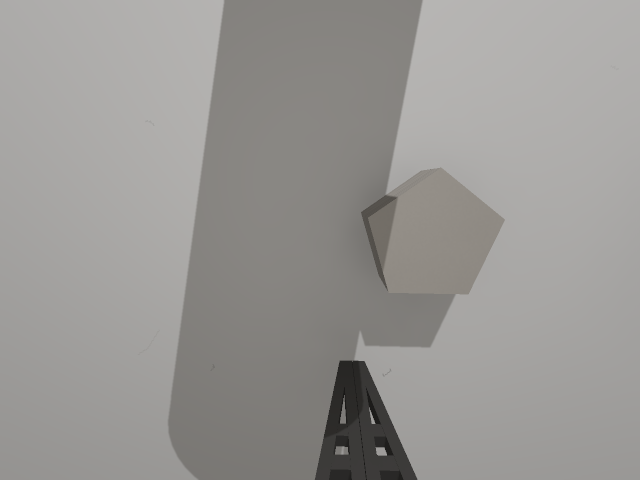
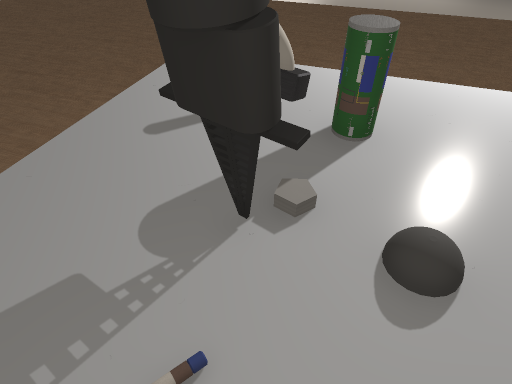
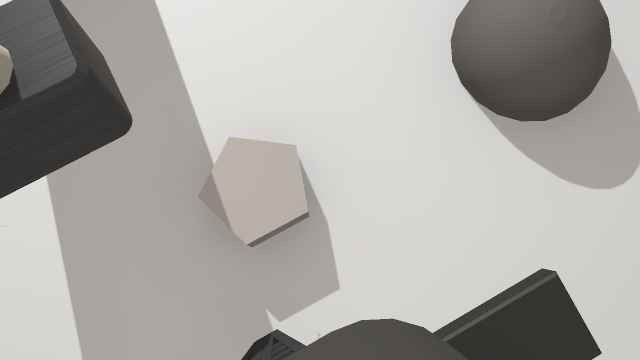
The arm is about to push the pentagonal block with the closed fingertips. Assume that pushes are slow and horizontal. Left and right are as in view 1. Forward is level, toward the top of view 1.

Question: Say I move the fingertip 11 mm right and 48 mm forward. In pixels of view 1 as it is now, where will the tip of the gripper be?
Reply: [385, 244]

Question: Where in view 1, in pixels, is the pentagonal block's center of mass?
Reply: [424, 235]

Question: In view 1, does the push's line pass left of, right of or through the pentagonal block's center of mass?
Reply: Left of it

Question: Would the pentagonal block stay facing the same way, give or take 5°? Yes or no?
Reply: No

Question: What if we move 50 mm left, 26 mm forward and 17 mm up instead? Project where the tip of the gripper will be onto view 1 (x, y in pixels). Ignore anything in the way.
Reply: [195, 325]
